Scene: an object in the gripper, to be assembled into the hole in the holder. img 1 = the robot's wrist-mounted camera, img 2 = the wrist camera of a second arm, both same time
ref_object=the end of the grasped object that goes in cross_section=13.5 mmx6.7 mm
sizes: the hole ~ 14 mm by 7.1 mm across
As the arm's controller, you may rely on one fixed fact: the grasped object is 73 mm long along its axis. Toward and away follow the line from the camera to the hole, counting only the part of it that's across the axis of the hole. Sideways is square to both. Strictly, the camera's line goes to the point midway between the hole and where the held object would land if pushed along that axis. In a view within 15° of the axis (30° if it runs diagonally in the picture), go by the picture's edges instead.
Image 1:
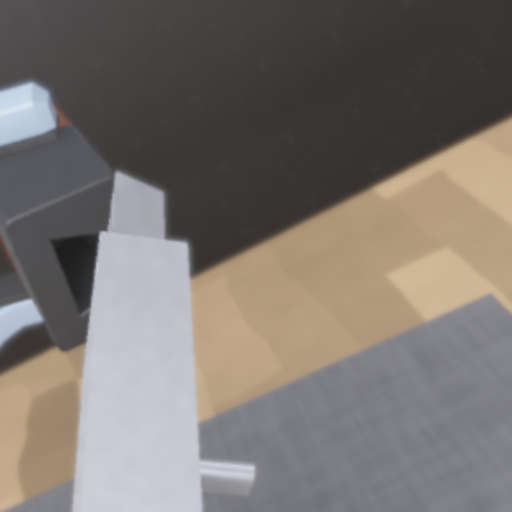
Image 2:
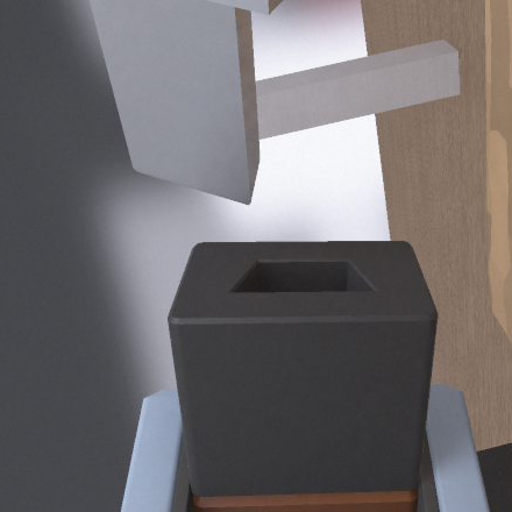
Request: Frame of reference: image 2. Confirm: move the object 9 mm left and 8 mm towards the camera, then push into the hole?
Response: No. That move goes the wrong way. Swing the object's back end 22 degrees away from the camera, pivoting on its tip. Roll it 23 degrees counterclockwise, as seen from its back end. Shift the object 9 mm right and 8 mm towards the camera. Then guide it straight in.
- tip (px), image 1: (134, 216)
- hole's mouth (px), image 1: (87, 269)
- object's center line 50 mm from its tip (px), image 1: (128, 492)
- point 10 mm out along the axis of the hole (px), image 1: (109, 301)
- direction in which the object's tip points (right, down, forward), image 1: [-0.03, -0.72, 0.70]
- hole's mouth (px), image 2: (303, 274)
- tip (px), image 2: (207, 170)
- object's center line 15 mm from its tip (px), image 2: (186, 31)
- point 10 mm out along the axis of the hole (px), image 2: (302, 179)
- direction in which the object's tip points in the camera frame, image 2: [-0.04, 0.62, 0.78]
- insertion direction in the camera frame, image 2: [-0.01, 0.87, 0.50]
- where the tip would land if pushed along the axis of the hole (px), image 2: (214, 245)
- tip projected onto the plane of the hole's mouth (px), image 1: (114, 192)

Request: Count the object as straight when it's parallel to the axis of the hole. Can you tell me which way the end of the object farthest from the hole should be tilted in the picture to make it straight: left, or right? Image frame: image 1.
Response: Right

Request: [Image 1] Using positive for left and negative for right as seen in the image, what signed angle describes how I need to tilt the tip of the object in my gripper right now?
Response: 21°
